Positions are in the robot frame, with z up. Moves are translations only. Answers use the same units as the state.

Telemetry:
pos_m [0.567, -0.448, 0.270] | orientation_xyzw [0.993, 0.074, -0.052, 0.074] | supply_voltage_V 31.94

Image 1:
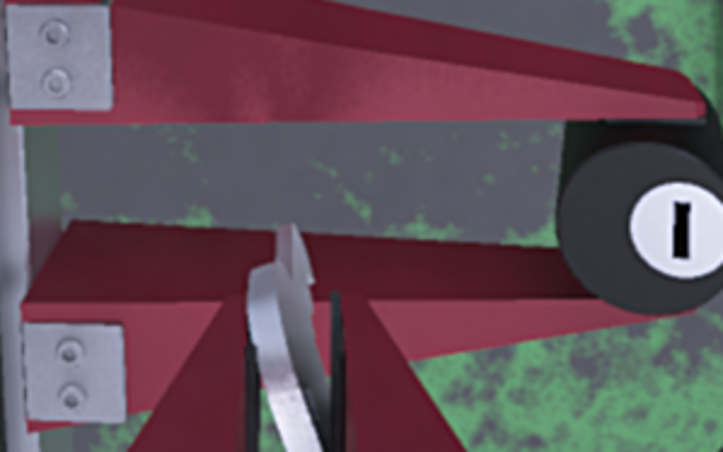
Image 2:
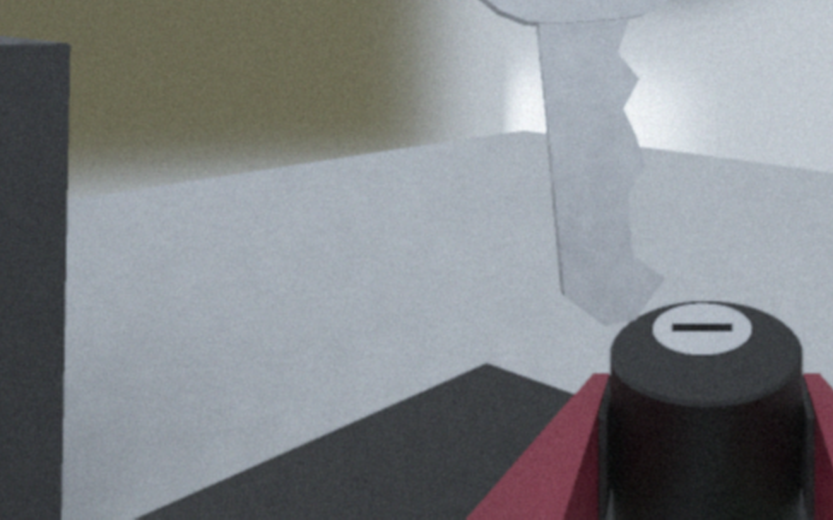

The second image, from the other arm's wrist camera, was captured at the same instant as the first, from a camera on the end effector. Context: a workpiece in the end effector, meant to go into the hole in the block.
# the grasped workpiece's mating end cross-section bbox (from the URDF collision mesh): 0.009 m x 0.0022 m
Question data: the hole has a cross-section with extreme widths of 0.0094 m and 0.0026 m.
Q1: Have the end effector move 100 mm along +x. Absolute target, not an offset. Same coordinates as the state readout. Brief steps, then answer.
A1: Now at [0.567, -0.448, 0.270]
Move by [0.100, 0.000, 0.000]
x: 0.567 + 0.100 = 0.667
y: -0.448 + 0.000 = -0.448
z: 0.270 + 0.000 = 0.270
So: [0.667, -0.448, 0.270]
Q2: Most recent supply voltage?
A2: 31.94 V
